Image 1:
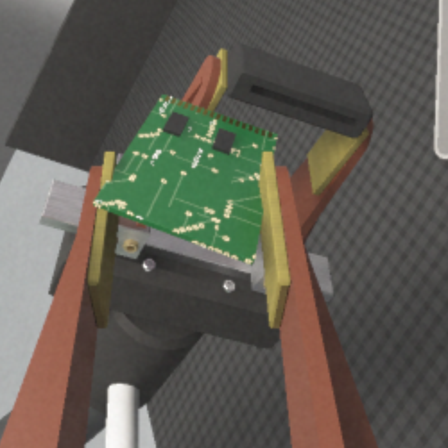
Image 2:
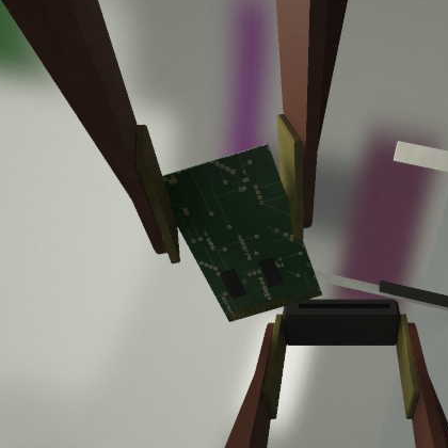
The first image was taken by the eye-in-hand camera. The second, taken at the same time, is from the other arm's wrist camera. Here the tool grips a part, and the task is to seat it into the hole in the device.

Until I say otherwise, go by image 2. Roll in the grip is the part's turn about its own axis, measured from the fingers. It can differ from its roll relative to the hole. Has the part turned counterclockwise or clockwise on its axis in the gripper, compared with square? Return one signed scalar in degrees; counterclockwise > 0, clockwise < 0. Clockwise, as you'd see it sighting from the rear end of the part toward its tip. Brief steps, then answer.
Across its tip, its midline runs from [229, 321] to [322, 294]
Square in the fingers, that would run from [229, 328] to [319, 288]
So it's rolled about 15° clockwise
Answer: -15
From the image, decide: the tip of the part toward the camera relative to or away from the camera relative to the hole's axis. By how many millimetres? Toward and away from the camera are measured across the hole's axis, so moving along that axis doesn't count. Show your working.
Image 2: tip at [275, 307], hole at [344, 305]
Image 1: tip at [219, 115], hole at [306, 106]
Let g be the gap along the axis, d the offset away from image 2's camera, and s the offset to the right in image 2
s ≈ -26.6 mm
In image 2 it looks -1.0 mm out along the axis: 0.76 g + 0.65 d + 0.08 s = -1.0
In image 1 it looks -4.1 mm out along the axis: 0.59 g - 0.67 d + 0.45 s = -4.1
Solving: g = 6.6 mm, d = -6.0 mm
Answer: 6.0 mm toward
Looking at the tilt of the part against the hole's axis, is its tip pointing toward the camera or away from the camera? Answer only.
Toward
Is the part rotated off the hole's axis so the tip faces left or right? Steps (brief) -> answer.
Tip at [275, 307]
50 mm back along its center line: [219, 181]
If it were straight, that would be at [258, 179]
The difference has a component of 42.7 px left
At about 3.39 px/mm, that's 42.7 / 3.39 = 12.6 mm
Its rear end leans asin(12.6 / 50) = 15° that way, so its tip points right
Answer: Right
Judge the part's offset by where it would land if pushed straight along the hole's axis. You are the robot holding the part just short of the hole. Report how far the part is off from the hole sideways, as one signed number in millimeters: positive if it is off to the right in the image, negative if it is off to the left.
-26.6 mm
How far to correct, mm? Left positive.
-26.6 mm
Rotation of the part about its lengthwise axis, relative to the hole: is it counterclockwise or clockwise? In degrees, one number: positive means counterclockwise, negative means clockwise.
+7
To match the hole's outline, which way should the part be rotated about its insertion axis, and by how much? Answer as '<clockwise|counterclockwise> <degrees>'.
clockwise 7
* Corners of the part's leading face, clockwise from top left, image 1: [163, 93], [277, 133], [275, 138], [161, 98]
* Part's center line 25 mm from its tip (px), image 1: [202, 158]
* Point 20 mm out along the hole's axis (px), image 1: [318, 147]
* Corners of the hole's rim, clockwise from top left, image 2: [298, 303], [390, 303], [391, 308], [298, 308]
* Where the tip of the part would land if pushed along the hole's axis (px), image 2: [277, 321]
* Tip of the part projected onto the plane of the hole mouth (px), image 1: [218, 103]
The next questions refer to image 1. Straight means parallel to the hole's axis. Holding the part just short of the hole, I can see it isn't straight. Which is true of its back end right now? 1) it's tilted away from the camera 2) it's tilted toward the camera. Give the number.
2
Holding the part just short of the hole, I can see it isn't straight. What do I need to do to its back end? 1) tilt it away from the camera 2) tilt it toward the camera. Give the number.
1
